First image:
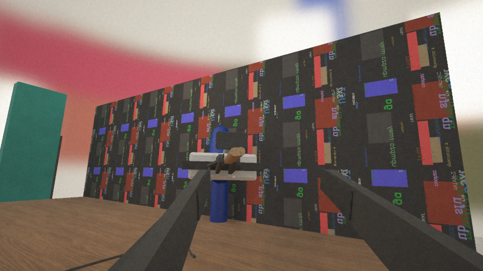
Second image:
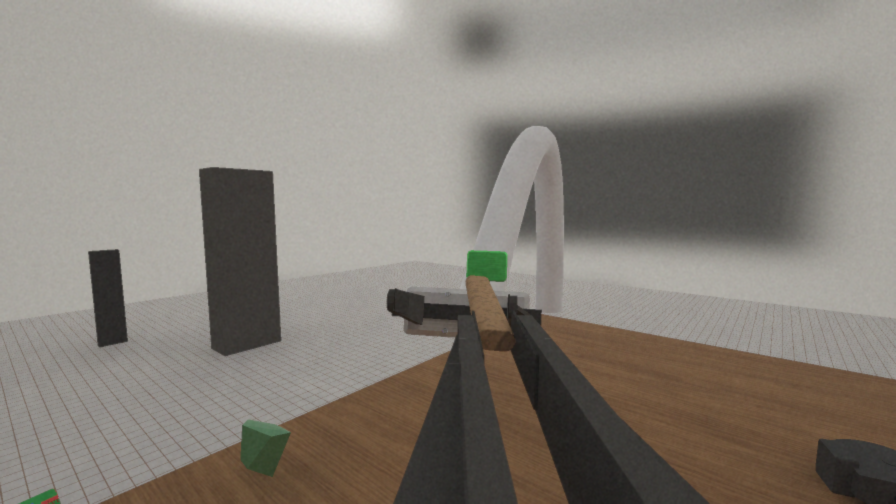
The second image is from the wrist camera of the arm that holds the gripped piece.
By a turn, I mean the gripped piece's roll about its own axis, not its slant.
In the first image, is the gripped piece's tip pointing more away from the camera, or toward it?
toward
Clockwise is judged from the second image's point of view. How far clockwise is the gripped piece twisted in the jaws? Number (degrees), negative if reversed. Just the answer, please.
6
